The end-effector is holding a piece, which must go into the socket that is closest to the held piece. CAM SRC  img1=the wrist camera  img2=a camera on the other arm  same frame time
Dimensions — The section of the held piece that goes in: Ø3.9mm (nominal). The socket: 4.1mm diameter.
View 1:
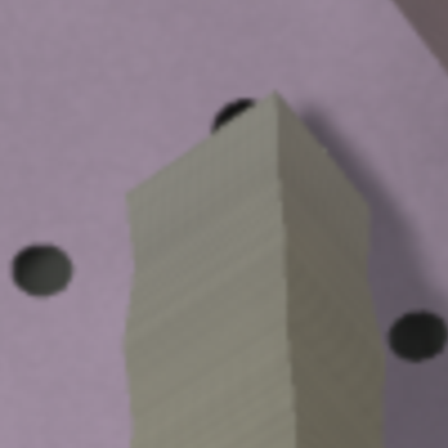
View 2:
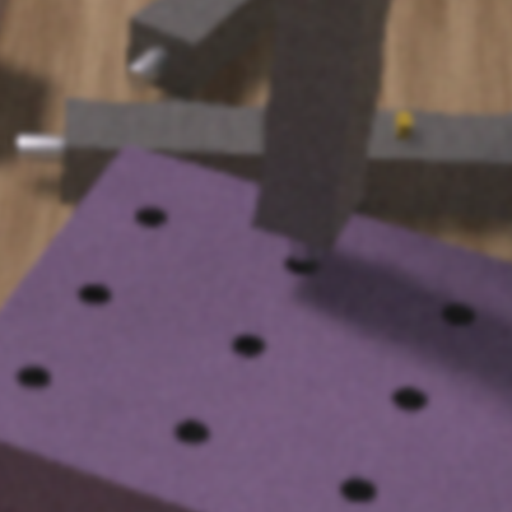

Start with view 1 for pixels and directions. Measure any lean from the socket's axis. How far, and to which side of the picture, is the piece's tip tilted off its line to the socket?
2° to the right

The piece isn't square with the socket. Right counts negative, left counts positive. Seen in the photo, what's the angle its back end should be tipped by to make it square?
-2°

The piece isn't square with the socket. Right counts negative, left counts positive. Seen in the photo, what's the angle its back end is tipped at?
2°
